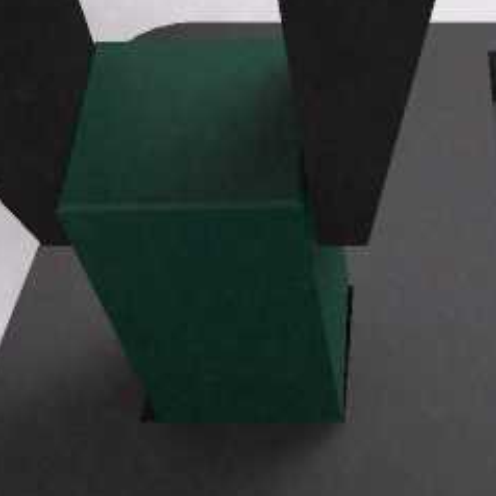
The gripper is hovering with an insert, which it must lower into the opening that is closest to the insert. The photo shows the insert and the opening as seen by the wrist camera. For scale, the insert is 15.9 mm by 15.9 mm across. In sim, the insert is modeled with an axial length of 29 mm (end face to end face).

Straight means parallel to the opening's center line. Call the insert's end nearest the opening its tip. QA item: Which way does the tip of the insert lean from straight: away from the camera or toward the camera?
The tip leans 12° away from the camera.
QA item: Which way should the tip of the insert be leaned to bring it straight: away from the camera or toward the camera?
The tip should be leaned 12° toward the camera.
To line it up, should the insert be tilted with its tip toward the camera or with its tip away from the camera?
Tilt it 12° with its tip toward the camera.
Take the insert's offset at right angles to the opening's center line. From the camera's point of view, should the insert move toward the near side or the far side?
Toward the far side.
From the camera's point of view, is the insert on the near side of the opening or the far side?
The near side.
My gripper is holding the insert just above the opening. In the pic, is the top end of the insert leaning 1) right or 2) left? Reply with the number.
2
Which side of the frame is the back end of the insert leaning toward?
Left
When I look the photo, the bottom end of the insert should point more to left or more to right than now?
left
